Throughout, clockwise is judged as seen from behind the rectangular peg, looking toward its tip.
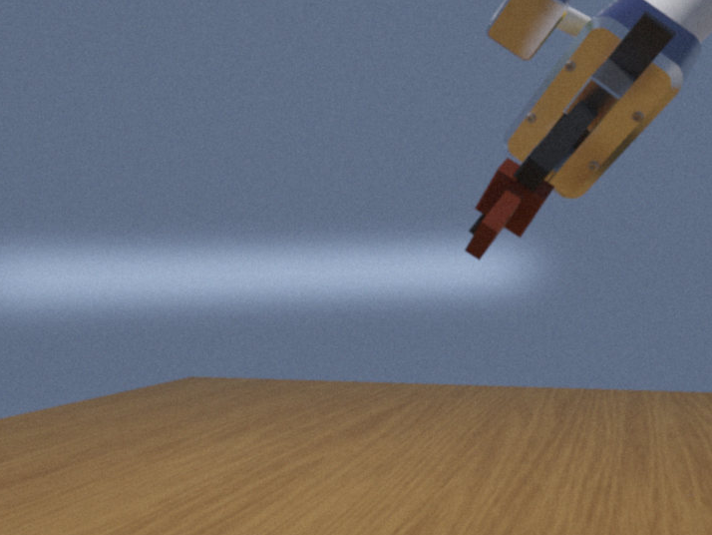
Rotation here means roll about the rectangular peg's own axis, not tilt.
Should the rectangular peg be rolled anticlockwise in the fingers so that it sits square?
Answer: Yes
